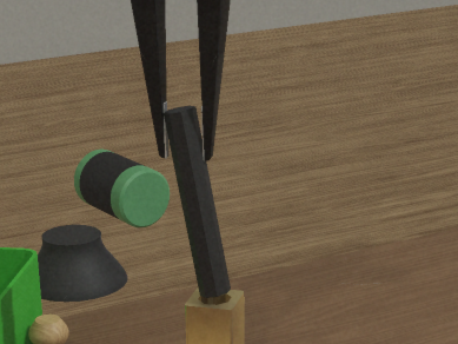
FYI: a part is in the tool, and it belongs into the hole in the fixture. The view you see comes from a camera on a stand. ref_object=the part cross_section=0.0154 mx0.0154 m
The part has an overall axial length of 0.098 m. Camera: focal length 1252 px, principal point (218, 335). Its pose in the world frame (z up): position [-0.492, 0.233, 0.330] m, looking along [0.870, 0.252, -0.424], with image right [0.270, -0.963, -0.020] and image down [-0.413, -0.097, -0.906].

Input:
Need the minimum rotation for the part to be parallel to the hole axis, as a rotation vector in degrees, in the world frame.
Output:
[11, -3, 0]

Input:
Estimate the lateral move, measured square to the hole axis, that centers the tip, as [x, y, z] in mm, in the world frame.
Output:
[2.4, 1.3, 0.0]

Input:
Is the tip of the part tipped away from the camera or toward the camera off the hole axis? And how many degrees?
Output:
toward, 6.5 degrees

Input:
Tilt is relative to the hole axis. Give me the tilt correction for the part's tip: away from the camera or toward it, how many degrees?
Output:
Away from the camera, 6.5°

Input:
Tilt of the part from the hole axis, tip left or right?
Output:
right

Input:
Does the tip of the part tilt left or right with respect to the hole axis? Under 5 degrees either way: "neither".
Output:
right

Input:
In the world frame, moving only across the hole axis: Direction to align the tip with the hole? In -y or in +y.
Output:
+y

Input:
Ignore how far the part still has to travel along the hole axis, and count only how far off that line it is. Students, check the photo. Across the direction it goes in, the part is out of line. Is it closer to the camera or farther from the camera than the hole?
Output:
Closer
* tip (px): (215, 292)
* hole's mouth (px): (214, 298)
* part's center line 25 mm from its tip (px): (206, 247)
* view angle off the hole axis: 66.7 degrees
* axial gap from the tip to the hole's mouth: 4.1 mm
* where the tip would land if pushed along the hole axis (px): (215, 300)
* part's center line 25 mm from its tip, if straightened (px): (214, 248)
